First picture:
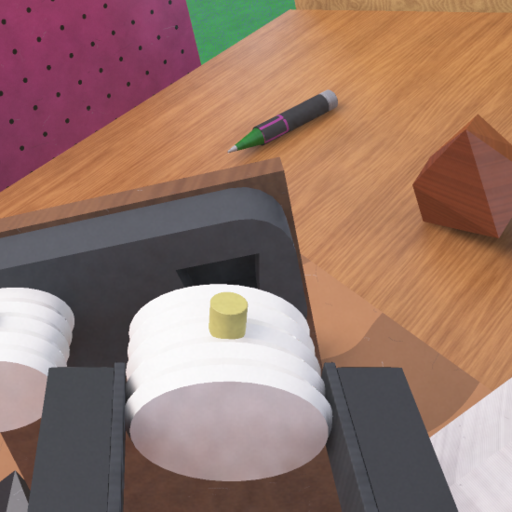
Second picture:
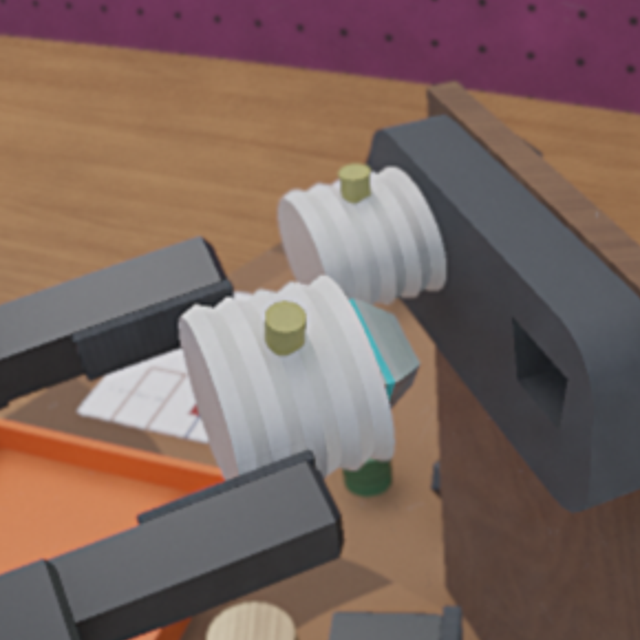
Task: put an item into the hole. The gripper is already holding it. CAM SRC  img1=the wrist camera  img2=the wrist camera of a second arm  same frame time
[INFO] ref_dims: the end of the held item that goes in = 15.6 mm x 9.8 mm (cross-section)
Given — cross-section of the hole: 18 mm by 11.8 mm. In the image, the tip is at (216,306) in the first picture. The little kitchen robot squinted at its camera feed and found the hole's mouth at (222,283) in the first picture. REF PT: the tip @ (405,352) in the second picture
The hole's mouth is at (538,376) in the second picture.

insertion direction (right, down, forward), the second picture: [0.88, -0.26, 0.41]
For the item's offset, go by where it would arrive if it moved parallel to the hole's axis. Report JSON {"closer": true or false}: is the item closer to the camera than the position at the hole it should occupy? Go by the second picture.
{"closer": true}
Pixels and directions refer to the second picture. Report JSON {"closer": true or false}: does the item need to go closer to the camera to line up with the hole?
{"closer": false}
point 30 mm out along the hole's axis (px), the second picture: (358,433)
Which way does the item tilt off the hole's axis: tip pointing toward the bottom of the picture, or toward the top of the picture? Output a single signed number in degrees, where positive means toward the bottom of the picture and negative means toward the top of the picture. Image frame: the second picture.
1.7
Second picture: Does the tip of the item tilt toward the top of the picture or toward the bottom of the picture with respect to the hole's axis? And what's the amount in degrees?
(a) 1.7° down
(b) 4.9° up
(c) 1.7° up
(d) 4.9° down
a
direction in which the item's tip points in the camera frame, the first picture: [0.03, -0.44, 0.90]
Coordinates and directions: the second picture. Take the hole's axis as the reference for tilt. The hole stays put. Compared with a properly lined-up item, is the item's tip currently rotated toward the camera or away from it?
The tip is rotated 1.7° away from the camera.
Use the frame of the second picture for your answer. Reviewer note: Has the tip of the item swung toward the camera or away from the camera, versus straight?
The tip has swung 1.7° away from the camera.
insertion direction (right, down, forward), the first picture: [0.02, -0.48, 0.88]
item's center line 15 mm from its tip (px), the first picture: (221,363)
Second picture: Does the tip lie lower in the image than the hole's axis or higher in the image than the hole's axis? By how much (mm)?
higher, 9.3 mm
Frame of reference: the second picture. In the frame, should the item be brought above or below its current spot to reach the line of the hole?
Below
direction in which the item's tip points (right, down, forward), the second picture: [0.87, -0.22, 0.43]
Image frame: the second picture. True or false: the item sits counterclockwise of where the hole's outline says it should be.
False.
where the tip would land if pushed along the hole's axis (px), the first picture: (209,238)
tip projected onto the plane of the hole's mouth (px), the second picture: (538,312)
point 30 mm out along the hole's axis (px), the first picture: (235,388)
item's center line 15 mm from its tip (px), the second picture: (306,378)
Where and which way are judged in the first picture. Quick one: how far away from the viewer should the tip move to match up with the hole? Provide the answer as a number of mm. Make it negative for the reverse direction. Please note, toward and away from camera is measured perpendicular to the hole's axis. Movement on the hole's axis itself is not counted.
11.9
